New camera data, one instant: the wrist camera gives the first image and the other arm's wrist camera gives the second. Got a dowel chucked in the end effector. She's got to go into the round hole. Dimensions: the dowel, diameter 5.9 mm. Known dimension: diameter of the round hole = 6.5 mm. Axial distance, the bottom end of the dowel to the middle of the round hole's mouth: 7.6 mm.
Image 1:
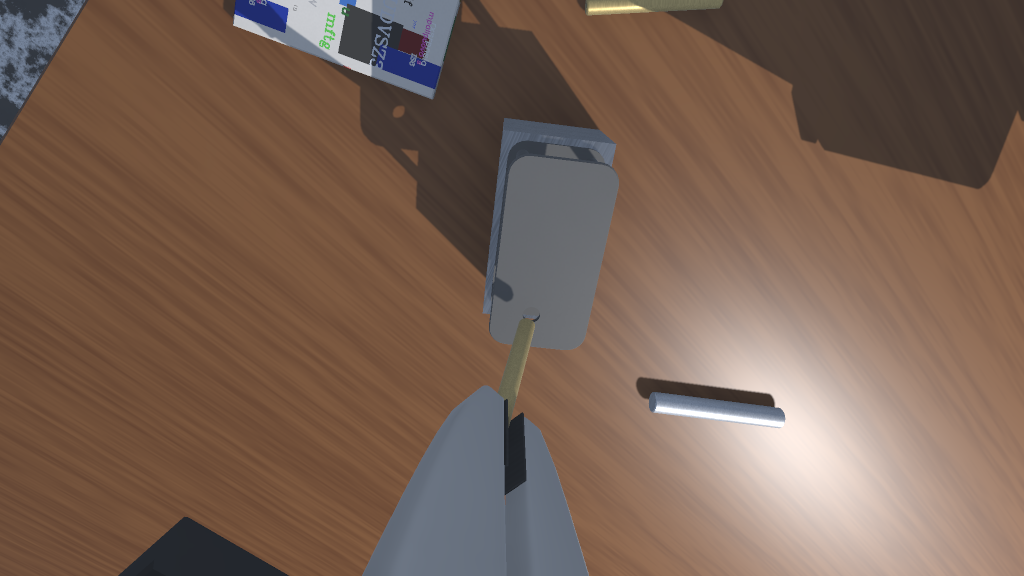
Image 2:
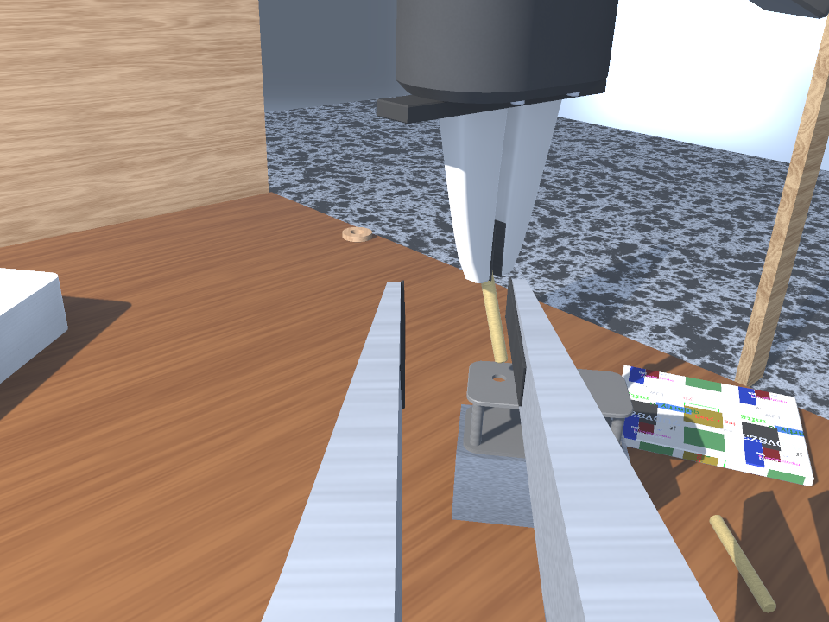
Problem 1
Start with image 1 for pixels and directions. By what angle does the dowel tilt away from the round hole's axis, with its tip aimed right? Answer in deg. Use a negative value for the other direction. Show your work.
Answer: Tip at (527, 323)
30 mm back along its center line: (508, 389)
If it were straight, that would be at (530, 374)
The difference has a component of 23.6 px left
At about 3.31 px/mm, that's 23.6 / 3.31 = 7.1 mm
Its rear end leans asin(7.1 / 30) = 14° that way, so its tip points right
=> 14
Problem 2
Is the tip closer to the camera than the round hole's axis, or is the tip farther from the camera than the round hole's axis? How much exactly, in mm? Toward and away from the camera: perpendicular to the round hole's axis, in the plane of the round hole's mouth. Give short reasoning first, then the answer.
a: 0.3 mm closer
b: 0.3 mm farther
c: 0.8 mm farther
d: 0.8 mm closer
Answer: Image 1: tip at (527, 323), round hole at (531, 314)
Image 2: tip at (501, 361), round hole at (499, 377)
Let g be the gap along the axis, d the offset away from image 1's camera, and s the offset to the right in image 1
s ≈ -1.7 mm
In image 1 it looks 3.0 mm out along the axis: 0.49 g + 0.87 d + 0.01 s = 3.0
In image 2 it looks 7.5 mm out along the axis: 0.86 g - 0.12 d - 0.49 s = 7.5
Solving: g = 7.6 mm, d = -0.8 mm
=> d
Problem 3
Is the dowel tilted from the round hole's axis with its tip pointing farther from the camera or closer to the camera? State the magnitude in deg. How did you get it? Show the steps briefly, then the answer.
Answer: Tip at (527, 323)
30 mm back along its center line: (508, 389)
If it were straight, that would be at (530, 374)
The difference has a component of 16.2 px farther from the camera
At about 2.7 px/mm, that's 16.2 / 2.7 = 6.0 mm
Its rear end leans asin(6.0 / 30) = 12° that way, so its tip points closer to the camera
=> Closer, 12°
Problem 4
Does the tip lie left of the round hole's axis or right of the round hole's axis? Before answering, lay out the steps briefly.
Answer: Tip at (527, 323), round hole at (531, 314)
Gap along the axis ≈ 7.6 mm
Pushed straight in, it lands at (526, 313)
Its miss has a component of 4.7 px left
Scale that way ≈ 2.72 px/mm
Offset = 4.7 / 2.72 = 1.7 mm
=> Left
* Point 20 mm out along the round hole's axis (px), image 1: (534, 344)
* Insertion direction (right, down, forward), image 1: [0.00, -0.43, 0.90]
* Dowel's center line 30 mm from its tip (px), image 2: (490, 297)
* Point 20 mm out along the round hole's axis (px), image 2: (502, 338)
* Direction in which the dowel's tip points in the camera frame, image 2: [0.19, 0.96, 0.22]
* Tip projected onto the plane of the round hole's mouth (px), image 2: (500, 375)
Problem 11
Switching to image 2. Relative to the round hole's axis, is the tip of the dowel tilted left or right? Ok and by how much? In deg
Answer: Right, 15°
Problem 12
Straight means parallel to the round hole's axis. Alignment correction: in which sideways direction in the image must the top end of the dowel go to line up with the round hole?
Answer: Right
